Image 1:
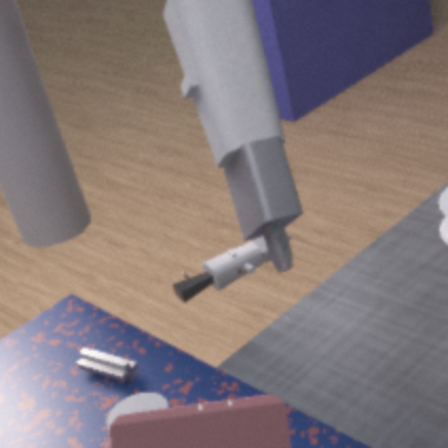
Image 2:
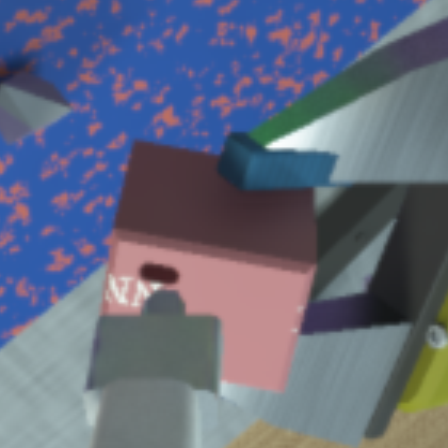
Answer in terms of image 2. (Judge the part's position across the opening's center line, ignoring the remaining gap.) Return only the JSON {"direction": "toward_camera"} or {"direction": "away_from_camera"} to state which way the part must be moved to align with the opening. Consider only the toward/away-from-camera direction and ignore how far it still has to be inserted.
{"direction": "away_from_camera"}

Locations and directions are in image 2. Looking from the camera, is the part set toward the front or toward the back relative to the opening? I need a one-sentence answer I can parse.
It is set toward the front.

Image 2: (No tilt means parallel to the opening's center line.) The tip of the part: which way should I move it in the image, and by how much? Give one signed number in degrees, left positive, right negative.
-2°

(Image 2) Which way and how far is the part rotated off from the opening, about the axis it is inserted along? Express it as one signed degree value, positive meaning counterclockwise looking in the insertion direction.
+12°

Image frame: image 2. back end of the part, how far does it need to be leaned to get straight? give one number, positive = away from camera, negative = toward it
-9°

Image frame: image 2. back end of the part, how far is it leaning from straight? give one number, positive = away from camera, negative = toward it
+9°

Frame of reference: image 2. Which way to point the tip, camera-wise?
Away from the camera.

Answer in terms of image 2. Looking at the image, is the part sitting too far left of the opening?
No

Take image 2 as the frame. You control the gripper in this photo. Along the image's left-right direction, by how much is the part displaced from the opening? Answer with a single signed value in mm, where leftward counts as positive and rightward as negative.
-1.4 mm
